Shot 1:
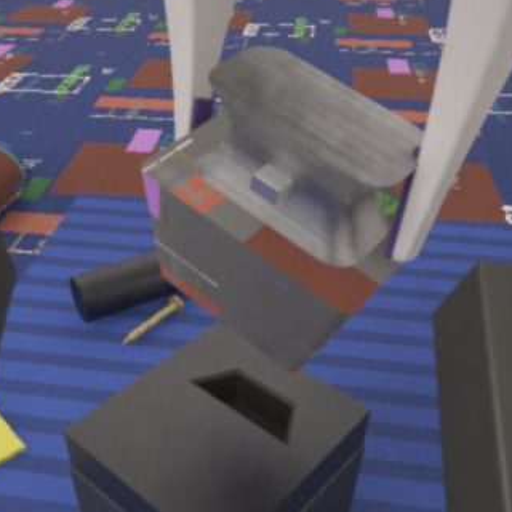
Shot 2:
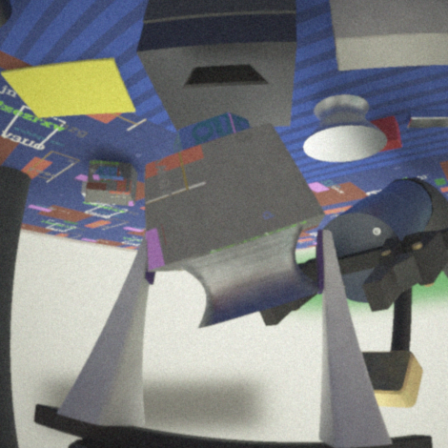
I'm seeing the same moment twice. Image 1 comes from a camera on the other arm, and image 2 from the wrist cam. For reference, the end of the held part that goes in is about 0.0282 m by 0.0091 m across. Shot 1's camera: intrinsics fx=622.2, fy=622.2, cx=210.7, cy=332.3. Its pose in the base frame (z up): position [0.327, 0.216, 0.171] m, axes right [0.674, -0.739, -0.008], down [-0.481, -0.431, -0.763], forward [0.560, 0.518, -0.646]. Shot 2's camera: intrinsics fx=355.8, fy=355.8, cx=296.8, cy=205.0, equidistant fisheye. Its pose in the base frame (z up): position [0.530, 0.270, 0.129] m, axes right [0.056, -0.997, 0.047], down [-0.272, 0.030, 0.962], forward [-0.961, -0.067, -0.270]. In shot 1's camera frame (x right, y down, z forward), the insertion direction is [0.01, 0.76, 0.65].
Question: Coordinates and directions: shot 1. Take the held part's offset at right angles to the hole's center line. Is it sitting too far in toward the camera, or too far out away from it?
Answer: Too far out away from it

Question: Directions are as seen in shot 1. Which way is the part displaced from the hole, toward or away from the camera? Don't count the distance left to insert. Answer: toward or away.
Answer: away

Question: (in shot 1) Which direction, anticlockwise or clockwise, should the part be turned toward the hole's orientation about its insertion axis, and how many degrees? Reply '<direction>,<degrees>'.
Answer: clockwise,3

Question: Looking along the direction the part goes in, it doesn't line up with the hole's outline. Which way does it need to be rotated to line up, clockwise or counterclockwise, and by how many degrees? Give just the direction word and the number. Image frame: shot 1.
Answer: clockwise 3

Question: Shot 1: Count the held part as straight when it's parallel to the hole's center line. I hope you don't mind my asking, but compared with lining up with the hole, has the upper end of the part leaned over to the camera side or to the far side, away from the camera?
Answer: Camera side

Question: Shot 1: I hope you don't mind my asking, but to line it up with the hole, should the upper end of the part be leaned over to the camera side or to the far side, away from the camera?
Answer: Far side

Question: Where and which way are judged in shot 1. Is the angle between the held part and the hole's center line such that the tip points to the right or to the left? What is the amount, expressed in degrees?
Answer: Left, 10 degrees

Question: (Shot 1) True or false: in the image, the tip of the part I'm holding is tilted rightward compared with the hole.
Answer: False
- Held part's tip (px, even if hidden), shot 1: (250, 319)
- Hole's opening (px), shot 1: (250, 397)
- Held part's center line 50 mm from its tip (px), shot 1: (300, 165)
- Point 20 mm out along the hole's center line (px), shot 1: (253, 342)
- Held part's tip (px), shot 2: (206, 125)
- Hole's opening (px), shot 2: (223, 76)
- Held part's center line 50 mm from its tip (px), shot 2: (249, 269)
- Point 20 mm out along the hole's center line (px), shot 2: (220, 121)
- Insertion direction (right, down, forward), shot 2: [-0.05, -0.96, 0.27]
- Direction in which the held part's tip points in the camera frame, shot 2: [-0.32, -0.94, 0.16]
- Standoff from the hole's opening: 23.2 mm
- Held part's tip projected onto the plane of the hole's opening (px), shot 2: (210, 71)
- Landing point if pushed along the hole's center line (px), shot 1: (247, 383)

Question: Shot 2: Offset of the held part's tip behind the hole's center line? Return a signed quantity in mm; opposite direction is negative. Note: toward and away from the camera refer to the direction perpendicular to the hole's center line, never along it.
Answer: -2.8

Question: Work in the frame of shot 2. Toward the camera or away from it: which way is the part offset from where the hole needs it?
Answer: Toward

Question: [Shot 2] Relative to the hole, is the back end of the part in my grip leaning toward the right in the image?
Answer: Yes

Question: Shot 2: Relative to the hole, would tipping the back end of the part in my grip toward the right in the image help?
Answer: No
